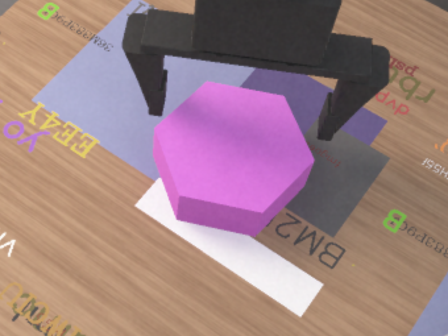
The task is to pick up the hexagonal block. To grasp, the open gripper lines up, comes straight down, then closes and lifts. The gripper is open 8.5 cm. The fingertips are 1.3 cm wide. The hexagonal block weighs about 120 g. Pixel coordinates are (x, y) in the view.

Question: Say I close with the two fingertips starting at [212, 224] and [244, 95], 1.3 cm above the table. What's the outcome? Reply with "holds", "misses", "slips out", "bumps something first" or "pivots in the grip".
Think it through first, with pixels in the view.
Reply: Way in: clear.
The fingers overlap it by 1.4 cm from their tips.
Width at the pads: 7.3 cm
Once gripped, the pads press on it head-on.
Weight: about 120 g
Center of mass: [230, 157], 0.1 cm horizontally from the middle of where it's gripped
The pads can hold that.
Answer: holds
